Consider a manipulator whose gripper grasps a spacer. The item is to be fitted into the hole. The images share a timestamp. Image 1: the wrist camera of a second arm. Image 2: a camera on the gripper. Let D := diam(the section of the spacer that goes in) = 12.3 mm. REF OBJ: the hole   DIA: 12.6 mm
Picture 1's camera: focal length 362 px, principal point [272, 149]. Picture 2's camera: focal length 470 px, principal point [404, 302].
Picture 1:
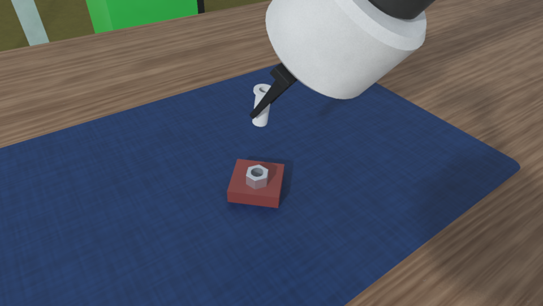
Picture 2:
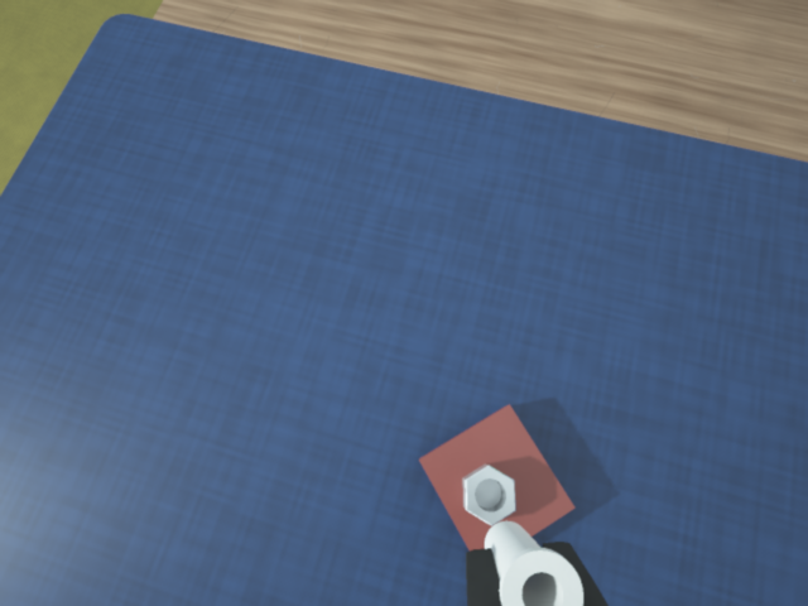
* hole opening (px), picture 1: [257, 172]
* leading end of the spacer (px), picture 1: [259, 122]
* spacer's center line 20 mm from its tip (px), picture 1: [262, 101]
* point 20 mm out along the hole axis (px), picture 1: [257, 156]
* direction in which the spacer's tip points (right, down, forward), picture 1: [-0.14, 0.74, 0.66]
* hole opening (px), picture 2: [490, 495]
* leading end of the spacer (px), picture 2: [507, 545]
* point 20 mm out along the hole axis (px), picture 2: [498, 501]
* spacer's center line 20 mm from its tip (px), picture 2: [527, 573]
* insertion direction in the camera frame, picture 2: [0.03, 0.28, 0.96]
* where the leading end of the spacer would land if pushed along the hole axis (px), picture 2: [478, 511]
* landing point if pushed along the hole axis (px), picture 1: [258, 177]
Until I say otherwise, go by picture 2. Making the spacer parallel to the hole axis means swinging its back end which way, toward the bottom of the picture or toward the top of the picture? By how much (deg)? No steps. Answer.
5.7° up
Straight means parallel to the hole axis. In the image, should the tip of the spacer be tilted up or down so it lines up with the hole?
down
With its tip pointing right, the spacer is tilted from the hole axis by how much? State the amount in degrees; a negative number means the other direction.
-2.4
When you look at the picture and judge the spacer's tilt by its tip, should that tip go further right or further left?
The tip should go further right.
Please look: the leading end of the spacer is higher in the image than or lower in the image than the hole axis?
lower
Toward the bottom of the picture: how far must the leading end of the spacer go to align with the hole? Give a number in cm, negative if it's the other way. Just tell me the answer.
-0.61
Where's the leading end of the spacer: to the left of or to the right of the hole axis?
left
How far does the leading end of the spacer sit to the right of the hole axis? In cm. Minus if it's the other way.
-0.50
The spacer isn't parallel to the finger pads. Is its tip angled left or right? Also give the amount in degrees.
1.8° left
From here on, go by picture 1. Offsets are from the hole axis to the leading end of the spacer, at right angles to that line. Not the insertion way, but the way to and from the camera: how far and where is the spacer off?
7.7 mm too close to the camera
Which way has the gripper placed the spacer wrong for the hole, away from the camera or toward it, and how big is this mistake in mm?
Toward the camera, 7.7 mm.
